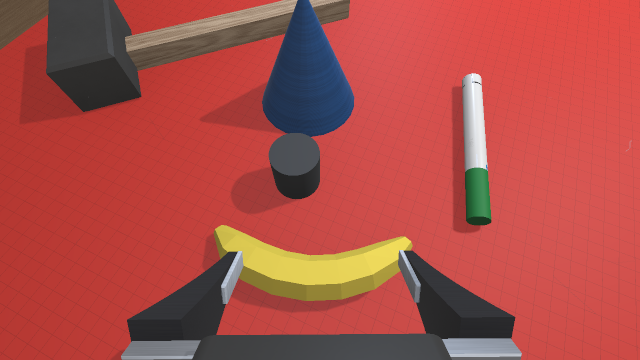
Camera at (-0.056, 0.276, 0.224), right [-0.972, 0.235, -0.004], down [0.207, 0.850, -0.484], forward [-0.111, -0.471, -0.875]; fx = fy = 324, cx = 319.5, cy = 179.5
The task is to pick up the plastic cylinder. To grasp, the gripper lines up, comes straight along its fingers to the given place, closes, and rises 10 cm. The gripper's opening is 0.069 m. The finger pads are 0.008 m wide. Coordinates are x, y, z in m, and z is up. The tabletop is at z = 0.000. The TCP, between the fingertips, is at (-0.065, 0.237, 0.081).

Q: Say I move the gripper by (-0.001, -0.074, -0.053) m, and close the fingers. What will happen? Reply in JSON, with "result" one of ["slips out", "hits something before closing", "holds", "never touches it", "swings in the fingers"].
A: {"result": "slips out"}
